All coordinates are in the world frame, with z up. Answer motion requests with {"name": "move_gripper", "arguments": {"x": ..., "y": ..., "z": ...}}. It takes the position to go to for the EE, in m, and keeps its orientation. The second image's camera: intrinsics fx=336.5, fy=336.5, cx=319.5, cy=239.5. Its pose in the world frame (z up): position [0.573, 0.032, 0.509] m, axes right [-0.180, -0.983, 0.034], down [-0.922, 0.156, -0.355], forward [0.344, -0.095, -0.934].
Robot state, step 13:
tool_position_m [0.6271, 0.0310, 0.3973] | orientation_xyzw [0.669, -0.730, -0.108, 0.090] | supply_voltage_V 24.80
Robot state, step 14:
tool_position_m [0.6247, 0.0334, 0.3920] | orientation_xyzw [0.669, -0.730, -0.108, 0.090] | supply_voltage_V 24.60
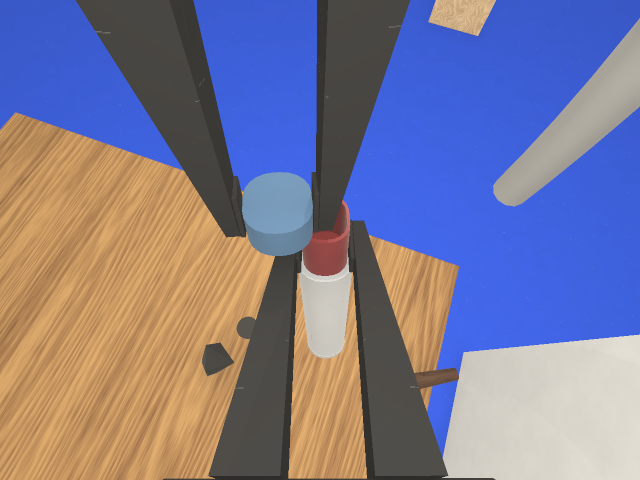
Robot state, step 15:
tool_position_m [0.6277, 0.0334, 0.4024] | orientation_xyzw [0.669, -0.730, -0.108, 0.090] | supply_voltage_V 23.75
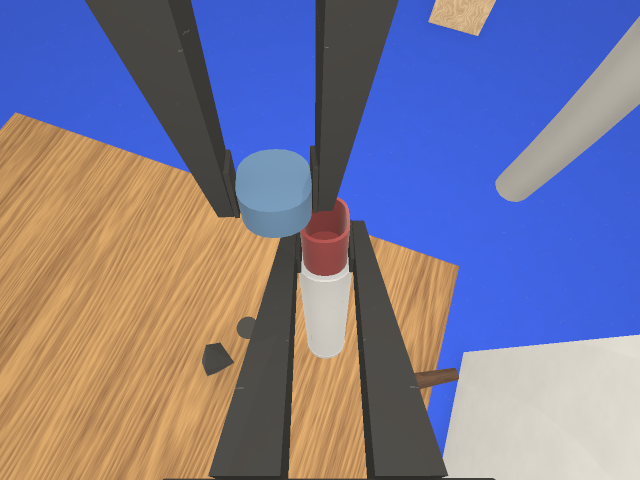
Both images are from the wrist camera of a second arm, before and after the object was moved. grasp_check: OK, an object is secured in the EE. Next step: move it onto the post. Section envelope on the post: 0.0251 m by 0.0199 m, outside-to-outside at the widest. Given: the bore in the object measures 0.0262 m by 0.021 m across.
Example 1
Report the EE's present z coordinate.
0.4024 m
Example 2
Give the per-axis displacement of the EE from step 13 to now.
[0.0006, 0.0024, 0.0051]
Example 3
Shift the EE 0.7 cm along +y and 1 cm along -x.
{"name": "move_gripper", "arguments": {"x": 0.6177, "y": 0.0404, "z": 0.4024}}
